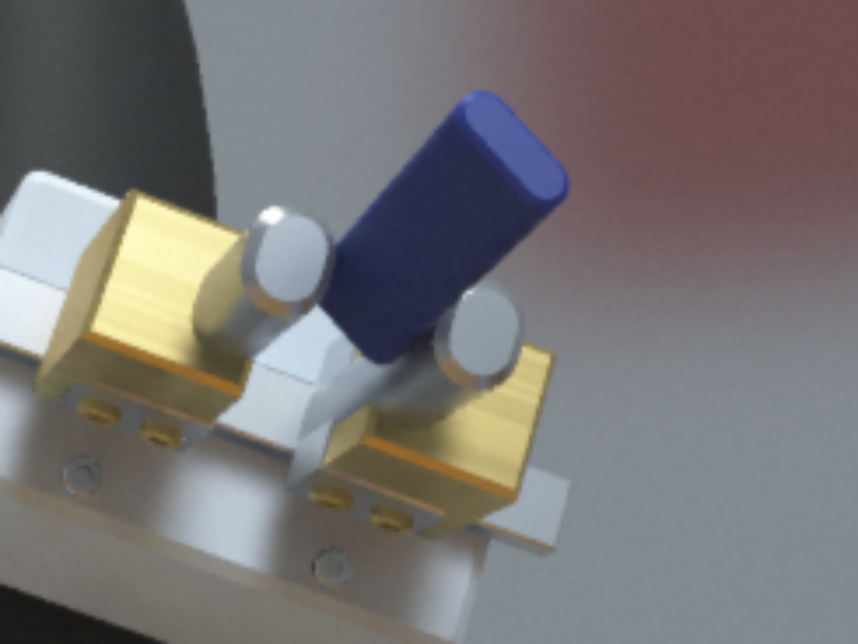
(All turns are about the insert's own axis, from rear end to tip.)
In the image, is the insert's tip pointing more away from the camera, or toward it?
toward

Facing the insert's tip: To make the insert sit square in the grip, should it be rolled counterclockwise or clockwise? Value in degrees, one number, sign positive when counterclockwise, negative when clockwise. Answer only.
30
